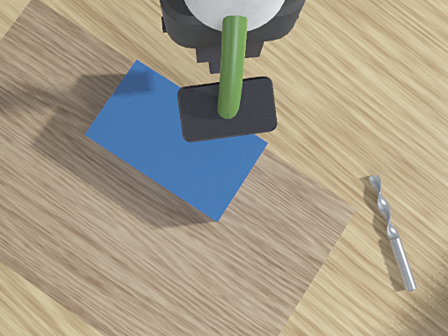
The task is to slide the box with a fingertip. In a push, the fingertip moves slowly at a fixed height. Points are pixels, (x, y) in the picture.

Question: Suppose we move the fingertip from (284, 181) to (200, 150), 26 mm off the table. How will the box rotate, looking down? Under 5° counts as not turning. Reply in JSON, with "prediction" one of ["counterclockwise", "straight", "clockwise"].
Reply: {"prediction": "straight"}

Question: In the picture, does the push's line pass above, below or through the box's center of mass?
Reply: Through it

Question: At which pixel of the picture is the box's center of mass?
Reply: (177, 142)

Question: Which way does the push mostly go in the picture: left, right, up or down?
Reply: left
